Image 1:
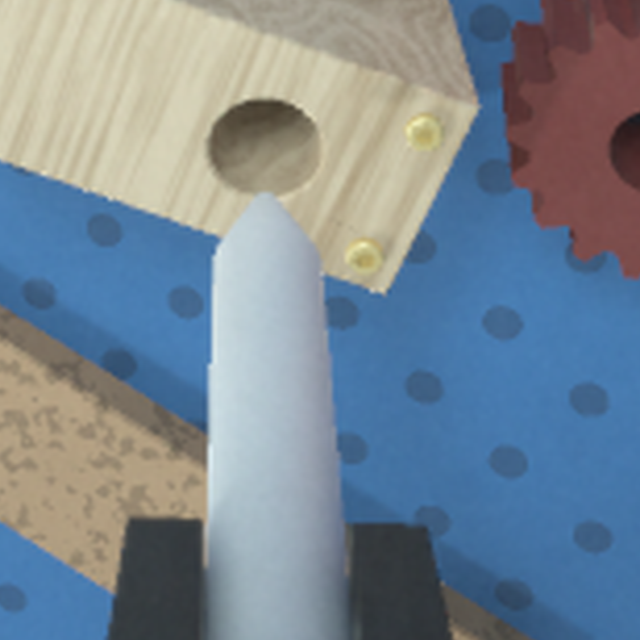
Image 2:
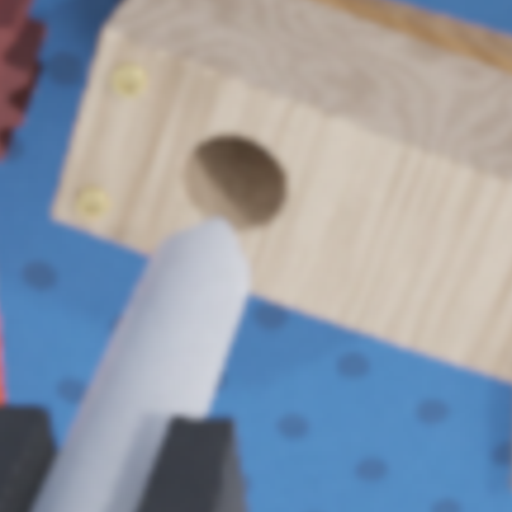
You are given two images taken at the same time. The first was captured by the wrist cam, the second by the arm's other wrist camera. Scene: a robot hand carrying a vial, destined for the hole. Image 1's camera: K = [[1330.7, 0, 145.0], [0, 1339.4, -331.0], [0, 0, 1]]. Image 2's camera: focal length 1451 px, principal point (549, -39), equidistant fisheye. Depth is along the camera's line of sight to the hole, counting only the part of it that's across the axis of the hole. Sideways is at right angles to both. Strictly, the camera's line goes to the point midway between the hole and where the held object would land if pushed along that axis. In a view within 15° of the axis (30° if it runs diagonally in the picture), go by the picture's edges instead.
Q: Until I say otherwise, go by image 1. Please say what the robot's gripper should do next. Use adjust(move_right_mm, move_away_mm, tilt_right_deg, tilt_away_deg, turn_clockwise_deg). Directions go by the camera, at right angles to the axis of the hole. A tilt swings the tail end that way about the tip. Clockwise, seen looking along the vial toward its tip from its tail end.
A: adjust(0.2, 0.8, 0, 0, 0)
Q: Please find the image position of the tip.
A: (265, 202)
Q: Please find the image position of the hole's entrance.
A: (265, 150)
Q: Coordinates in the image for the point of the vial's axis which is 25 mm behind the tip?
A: (270, 357)
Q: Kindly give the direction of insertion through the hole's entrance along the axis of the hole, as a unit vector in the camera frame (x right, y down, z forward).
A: [0.07, -0.27, 0.96]
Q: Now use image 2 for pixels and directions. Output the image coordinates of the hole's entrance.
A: (233, 183)
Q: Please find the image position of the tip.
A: (218, 228)
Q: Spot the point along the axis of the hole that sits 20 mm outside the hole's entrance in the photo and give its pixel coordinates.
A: (202, 256)
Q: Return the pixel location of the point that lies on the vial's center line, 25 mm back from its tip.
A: (175, 331)
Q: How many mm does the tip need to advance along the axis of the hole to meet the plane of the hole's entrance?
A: 11.5 mm
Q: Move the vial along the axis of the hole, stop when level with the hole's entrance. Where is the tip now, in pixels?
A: (235, 188)
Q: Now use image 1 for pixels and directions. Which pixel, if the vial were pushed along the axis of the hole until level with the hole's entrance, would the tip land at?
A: (264, 145)
